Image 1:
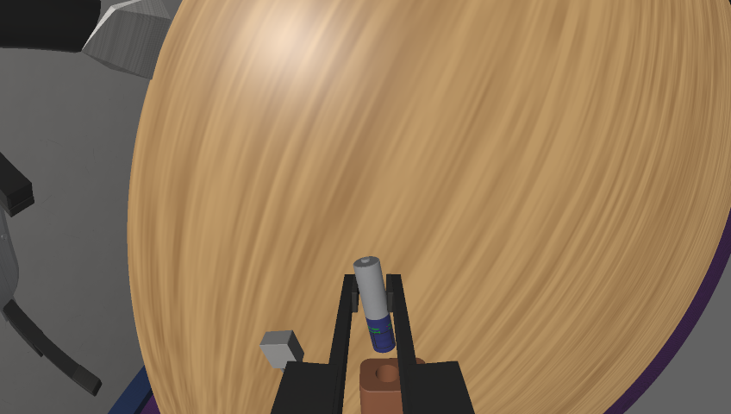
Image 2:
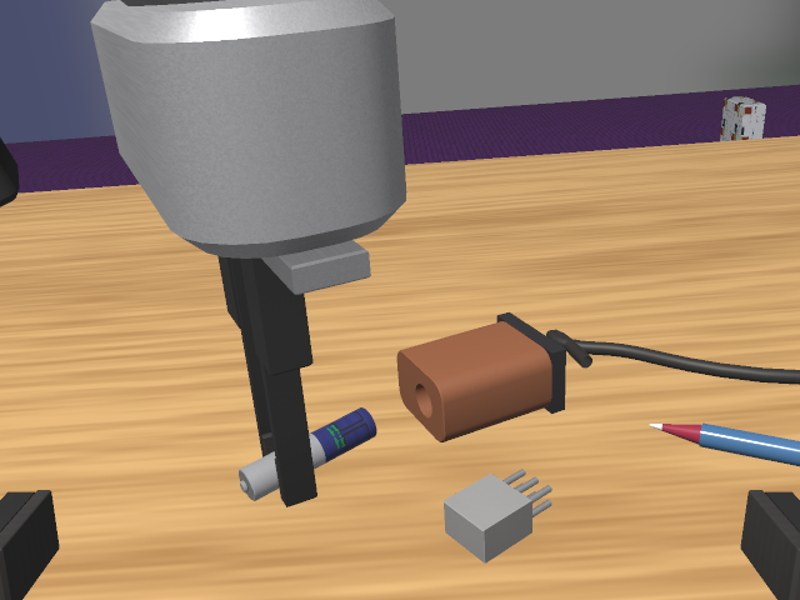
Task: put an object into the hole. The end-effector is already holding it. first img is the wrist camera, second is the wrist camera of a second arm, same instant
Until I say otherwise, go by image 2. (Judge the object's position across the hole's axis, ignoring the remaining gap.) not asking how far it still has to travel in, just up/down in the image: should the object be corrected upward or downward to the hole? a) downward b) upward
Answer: b
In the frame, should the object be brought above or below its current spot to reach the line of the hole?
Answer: Above
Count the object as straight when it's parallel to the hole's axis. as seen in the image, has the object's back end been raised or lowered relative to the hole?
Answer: it's been lowered.
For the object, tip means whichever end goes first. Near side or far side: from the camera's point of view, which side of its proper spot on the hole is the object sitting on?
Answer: Near side
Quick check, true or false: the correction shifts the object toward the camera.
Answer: False
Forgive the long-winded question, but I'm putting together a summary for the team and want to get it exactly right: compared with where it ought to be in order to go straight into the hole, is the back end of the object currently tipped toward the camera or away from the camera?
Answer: Toward
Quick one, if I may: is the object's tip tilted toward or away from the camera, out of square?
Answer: Away
